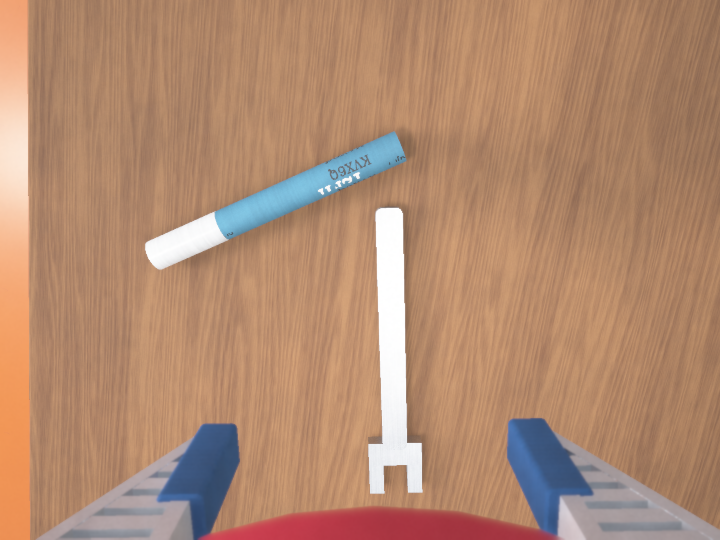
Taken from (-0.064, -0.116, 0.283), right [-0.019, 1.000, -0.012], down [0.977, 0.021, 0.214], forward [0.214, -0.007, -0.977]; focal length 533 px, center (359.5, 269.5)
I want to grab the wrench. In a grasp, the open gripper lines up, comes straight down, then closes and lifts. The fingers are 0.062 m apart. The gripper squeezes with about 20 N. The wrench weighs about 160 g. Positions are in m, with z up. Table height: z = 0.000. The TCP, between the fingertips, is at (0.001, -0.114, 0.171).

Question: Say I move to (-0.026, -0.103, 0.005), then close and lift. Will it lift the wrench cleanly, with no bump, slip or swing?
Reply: Yes

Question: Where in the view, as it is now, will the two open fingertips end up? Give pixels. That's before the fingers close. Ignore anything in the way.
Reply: (331, 230) and (449, 227)

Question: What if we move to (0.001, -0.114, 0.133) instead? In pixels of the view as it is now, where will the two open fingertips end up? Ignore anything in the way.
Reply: (268, 376) and (474, 373)

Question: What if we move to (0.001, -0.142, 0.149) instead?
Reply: (154, 399) and (381, 395)

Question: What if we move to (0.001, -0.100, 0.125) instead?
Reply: (314, 367) and (512, 364)

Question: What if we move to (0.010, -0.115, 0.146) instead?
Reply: (253, 424) and (475, 421)

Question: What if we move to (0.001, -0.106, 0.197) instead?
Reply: (245, 520) and (583, 515)

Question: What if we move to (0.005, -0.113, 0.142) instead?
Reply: (266, 403) and (483, 399)
